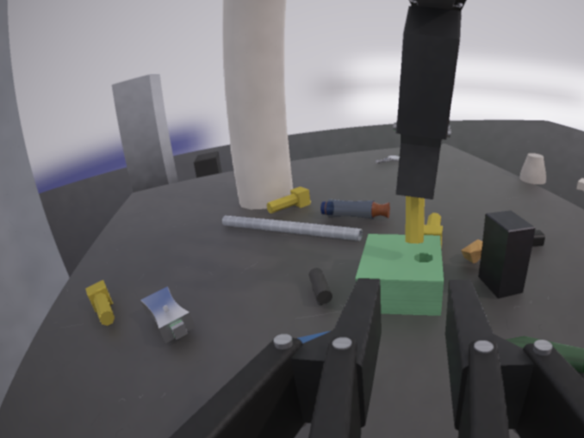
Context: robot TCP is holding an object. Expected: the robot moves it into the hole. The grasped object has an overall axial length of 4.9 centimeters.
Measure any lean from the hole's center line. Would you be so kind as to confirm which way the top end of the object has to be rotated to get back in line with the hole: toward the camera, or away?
Toward
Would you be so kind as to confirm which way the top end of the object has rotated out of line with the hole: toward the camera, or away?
Away
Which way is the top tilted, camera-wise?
Away from the camera.
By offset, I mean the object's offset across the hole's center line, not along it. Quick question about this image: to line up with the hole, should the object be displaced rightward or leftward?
It should be displaced rightward.
